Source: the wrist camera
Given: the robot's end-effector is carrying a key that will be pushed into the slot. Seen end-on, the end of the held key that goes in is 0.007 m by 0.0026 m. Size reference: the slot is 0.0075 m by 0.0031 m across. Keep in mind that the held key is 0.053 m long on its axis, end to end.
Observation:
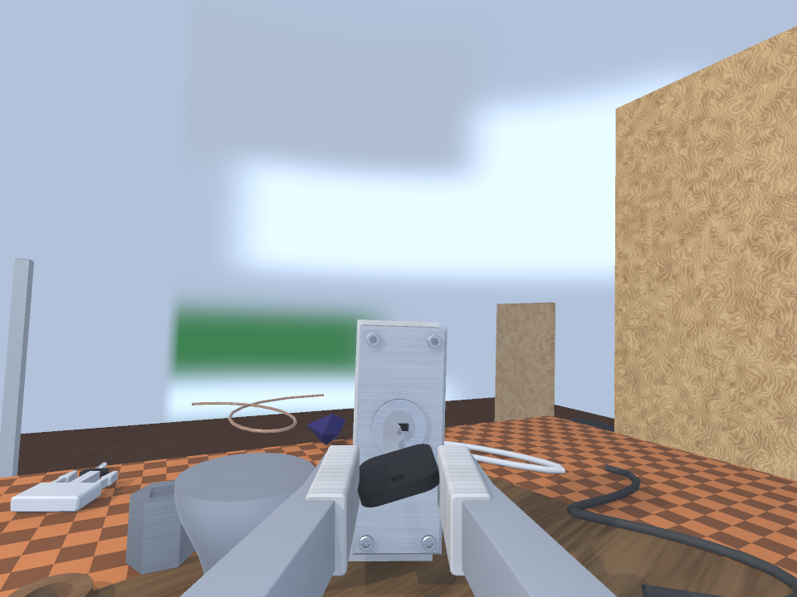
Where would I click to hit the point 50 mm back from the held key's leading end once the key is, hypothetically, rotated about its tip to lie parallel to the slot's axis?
(400, 469)
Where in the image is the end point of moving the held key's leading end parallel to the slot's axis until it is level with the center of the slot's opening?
(391, 421)
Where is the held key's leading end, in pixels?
(391, 423)
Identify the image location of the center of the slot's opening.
(399, 427)
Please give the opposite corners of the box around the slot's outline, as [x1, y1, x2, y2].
[389, 423, 408, 431]
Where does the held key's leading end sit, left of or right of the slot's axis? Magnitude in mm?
left, 3.3 mm
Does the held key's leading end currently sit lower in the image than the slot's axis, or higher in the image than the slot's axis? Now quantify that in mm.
higher, 2.4 mm
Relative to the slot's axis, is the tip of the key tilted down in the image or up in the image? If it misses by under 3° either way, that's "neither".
up
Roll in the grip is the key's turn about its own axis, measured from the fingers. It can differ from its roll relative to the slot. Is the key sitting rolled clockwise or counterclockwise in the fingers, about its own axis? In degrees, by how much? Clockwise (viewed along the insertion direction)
counterclockwise, 15.6°
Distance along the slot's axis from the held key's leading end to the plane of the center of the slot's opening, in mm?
Unclear from nearly end-on: probably 0 to 11 mm. A look from the side would help.
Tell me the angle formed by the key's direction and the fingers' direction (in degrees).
4.1°
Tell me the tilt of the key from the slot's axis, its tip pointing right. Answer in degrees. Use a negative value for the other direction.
+0.4
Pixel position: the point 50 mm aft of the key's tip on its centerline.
(399, 486)
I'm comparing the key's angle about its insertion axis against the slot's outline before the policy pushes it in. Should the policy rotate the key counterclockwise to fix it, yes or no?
No.
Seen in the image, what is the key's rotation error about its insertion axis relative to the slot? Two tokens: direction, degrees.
anticlockwise 17.7
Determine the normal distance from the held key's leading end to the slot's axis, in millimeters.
4.1 mm
